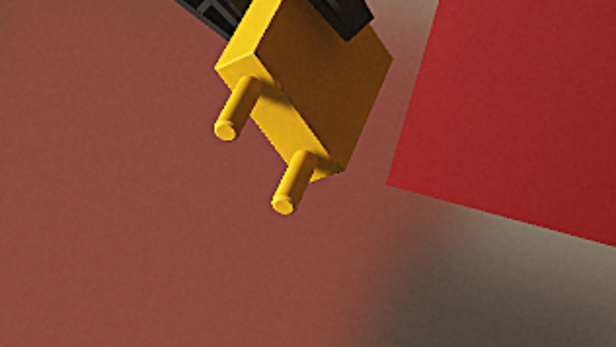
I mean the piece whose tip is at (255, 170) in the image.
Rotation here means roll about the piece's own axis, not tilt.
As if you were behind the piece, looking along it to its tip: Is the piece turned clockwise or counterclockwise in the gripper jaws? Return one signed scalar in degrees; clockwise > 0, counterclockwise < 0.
-18
